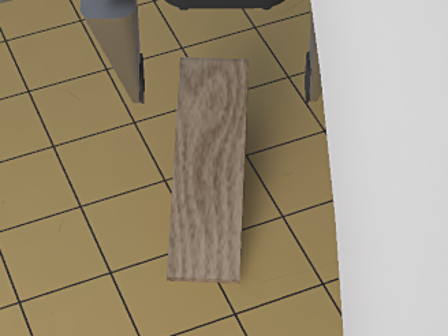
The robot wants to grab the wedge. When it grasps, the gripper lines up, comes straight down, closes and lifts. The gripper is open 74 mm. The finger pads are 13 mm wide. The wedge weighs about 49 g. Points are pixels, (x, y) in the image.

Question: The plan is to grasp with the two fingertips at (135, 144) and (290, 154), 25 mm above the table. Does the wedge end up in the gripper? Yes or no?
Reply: Yes
